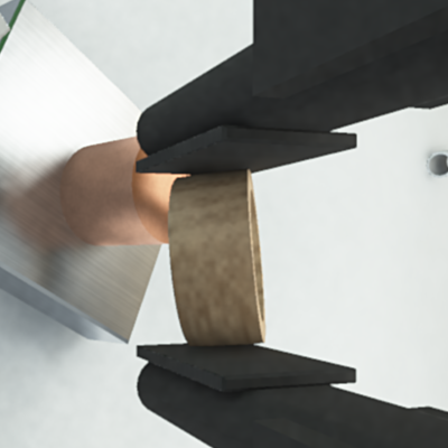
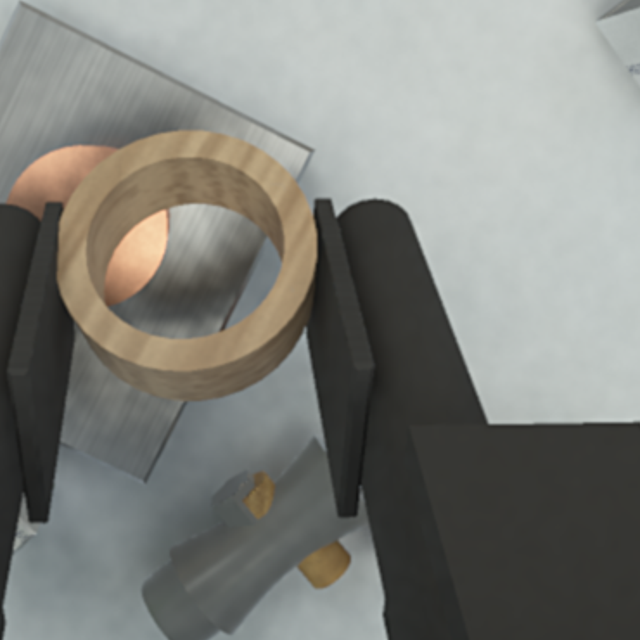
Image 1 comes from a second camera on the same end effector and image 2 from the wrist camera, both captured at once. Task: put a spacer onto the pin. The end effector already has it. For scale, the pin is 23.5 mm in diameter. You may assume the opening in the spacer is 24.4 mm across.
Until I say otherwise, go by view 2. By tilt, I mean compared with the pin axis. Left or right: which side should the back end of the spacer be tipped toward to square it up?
Right

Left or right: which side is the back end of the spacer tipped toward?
Left

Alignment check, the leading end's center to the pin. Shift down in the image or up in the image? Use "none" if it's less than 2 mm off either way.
up

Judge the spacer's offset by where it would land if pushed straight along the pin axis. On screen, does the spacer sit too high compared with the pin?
No

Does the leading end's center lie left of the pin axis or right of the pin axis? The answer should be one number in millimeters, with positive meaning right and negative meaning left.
15.5

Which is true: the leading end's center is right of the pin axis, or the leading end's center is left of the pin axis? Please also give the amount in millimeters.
right, 15.5 mm

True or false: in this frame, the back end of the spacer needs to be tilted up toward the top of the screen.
False

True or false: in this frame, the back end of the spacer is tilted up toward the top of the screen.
True
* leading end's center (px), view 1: (184, 261)
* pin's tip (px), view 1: (170, 187)
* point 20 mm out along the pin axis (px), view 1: (253, 178)
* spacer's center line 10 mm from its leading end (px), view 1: (238, 257)
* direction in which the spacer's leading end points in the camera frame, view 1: [-0.95, 0.08, 0.30]
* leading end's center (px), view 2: (194, 285)
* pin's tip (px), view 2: (85, 228)
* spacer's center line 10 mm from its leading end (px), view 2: (187, 255)
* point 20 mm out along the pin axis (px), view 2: (68, 241)
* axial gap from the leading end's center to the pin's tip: 9.5 mm
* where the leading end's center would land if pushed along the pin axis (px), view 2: (193, 276)
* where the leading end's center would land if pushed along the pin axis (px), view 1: (147, 261)
